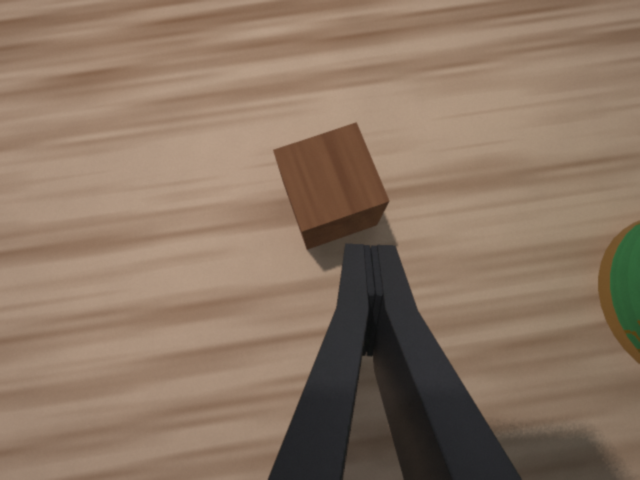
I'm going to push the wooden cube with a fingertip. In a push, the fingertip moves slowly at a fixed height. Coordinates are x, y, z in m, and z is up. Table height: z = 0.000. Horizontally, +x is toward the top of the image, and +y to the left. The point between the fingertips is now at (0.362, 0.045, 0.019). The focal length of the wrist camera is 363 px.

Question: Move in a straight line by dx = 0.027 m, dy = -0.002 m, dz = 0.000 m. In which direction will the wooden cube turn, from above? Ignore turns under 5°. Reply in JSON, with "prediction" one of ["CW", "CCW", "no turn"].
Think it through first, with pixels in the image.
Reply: The push goes from (366, 277) to (369, 179).
In the image, it goes mostly up.
The center of mass is at (329, 191). Projected to the push's height, it's at (329, 182).
The push's line passes right of the center of mass.
Pushing up, right of the center of mass, turns it counterclockwise.
Answer: {"prediction": "CCW"}

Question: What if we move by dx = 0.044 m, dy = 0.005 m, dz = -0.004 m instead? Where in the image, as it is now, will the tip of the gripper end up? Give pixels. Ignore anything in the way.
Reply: (342, 133)

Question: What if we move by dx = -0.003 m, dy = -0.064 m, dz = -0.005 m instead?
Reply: (602, 291)

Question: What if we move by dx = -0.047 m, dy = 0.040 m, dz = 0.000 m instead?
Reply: (200, 476)

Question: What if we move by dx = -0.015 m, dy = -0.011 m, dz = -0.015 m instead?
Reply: (401, 335)
